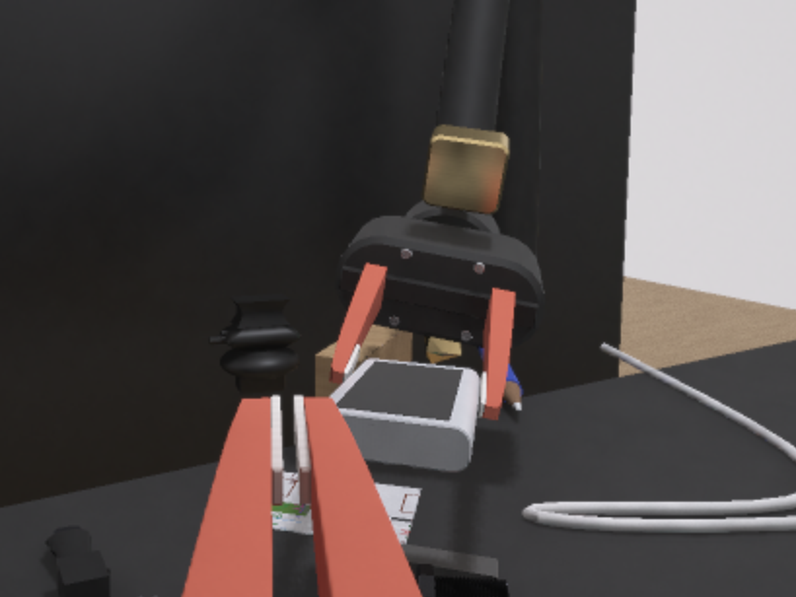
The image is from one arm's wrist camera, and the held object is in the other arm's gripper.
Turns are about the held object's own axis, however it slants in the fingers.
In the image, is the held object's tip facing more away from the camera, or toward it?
Toward
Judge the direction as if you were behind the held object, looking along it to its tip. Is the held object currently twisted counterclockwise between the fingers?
No
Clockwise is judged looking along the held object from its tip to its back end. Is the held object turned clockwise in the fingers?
No
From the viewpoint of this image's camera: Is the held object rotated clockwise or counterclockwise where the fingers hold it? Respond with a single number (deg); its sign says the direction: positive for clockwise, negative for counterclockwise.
-7
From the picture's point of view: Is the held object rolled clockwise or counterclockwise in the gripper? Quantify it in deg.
Counterclockwise, 7 degrees
